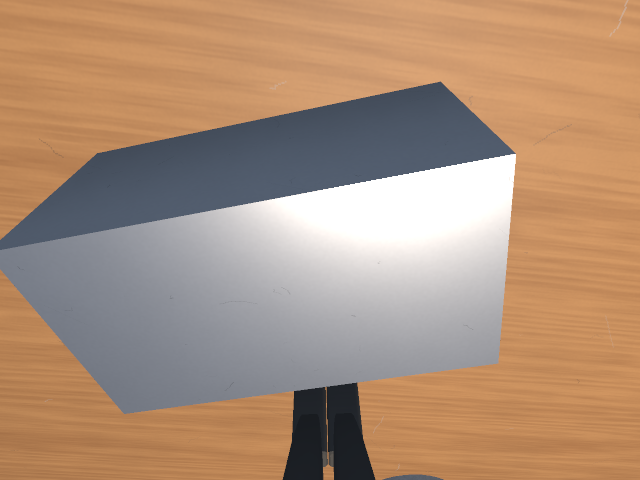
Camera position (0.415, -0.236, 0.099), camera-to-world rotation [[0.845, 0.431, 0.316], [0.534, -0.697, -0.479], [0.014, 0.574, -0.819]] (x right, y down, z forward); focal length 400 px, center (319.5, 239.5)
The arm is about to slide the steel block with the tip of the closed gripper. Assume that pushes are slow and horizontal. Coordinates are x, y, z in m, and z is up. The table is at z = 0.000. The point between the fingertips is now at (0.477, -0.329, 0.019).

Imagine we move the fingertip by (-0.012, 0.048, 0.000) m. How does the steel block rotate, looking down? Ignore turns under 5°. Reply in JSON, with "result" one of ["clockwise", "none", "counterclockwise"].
{"result": "counterclockwise"}

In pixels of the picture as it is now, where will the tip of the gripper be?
(386, 272)

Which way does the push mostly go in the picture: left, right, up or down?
up

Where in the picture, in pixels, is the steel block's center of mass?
(280, 249)
